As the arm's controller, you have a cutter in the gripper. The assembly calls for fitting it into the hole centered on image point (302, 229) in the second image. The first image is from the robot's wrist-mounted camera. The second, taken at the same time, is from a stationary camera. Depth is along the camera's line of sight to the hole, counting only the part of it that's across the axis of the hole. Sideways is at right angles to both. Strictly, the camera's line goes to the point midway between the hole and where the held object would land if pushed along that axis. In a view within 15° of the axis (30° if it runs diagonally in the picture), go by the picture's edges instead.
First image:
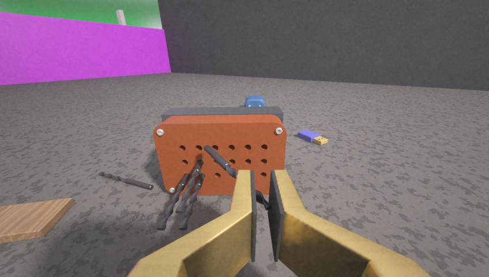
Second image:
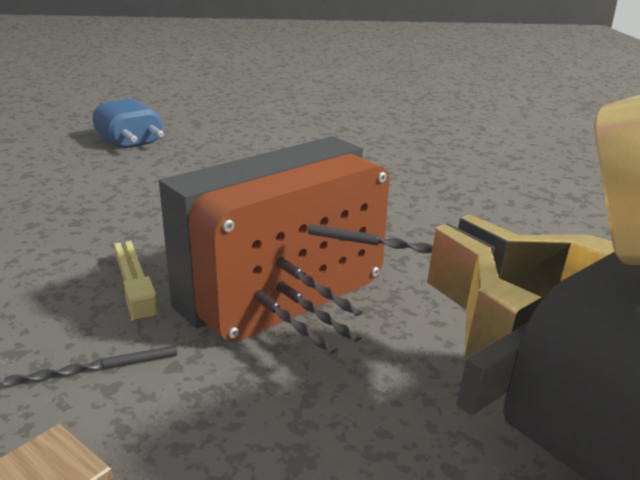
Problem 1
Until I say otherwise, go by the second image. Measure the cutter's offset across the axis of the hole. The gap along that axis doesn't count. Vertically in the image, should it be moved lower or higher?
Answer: Lower
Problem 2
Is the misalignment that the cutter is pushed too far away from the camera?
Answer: No
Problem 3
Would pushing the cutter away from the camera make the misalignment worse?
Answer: No
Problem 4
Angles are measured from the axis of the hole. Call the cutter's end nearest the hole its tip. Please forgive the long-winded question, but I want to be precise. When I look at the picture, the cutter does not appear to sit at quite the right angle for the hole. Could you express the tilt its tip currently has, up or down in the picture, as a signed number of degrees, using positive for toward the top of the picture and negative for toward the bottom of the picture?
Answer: -20°
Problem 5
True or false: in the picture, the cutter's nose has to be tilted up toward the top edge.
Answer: True
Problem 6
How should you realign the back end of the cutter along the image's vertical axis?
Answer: Tilt it down
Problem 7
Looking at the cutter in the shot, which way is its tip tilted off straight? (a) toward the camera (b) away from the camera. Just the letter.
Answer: a
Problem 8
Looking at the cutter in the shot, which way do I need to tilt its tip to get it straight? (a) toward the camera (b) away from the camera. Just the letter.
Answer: b
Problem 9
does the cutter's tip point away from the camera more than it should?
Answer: no
